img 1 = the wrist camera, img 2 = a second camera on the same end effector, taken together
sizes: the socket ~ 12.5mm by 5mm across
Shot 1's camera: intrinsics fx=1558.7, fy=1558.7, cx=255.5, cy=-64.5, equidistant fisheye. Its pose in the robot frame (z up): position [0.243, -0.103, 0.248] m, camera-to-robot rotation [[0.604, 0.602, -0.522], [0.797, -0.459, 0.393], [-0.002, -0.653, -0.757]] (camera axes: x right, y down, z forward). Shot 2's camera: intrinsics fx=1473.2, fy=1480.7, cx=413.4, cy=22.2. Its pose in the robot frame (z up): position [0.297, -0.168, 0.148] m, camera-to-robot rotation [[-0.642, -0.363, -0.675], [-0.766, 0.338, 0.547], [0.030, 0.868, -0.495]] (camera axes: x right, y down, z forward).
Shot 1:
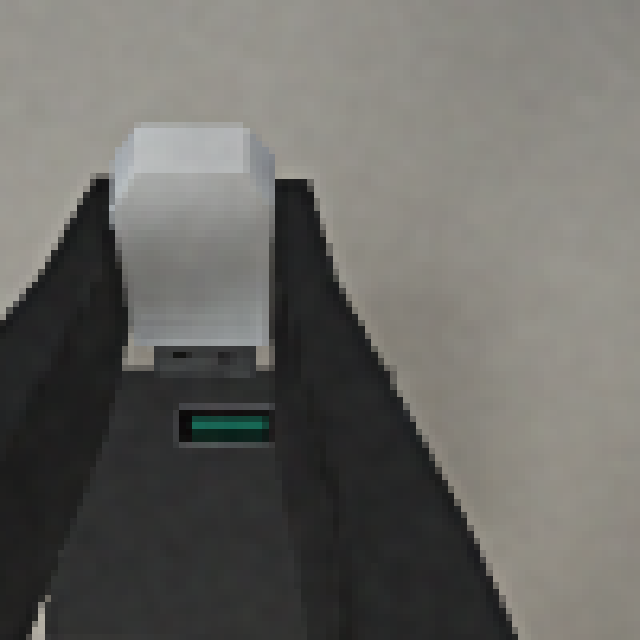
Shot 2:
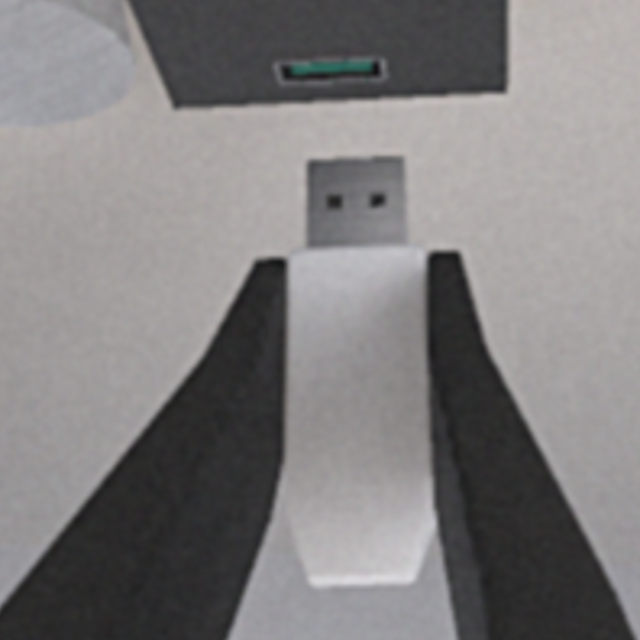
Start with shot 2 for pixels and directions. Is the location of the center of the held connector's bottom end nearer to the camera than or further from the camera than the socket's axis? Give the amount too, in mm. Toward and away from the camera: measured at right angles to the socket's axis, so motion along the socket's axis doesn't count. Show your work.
Shot 2: leading end at [357, 164], socket at [331, 70]
Shot 1: leading end at [205, 359], socket at [228, 427]
Let g be the gap along the axis, d the offset away from shot 2's camera, and s the offset to the right in shot 2
s ≈ 3.1 mm
In shot 2 it looks 11.3 mm out along the axis: 0.88 g + 0.47 d = 11.3
In shot 1 it looks 8.4 mm out along the axis: 0.39 g + 0.91 d + 0.13 s = 8.4
Solving: g = 10.6 mm, d = 4.3 mm
Answer: 4.3 mm further

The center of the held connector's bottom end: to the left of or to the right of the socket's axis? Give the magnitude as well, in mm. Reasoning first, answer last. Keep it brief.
Leading end at [357, 164], socket at [331, 70]
Gap along the axis ≈ 10.5 mm
Pushed straight in, it lands at [356, 87]
Its miss has a component of 25.2 px to the right
Scale that way ≈ 8.11 px/mm
Offset = 25.2 / 8.11 = 3.1 mm
Answer: 3.1 mm right
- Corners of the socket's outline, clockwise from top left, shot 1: [179, 409], [278, 409], [278, 445], [178, 445]
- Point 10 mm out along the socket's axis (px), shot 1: [227, 395]
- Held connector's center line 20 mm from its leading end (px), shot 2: [359, 325]
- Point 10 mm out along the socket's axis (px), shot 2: [331, 145]
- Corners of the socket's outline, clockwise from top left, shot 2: [277, 63], [380, 58], [383, 77], [282, 82]
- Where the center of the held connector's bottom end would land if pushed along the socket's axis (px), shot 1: [207, 394]

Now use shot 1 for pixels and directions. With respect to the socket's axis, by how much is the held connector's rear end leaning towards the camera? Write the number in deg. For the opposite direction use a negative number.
0
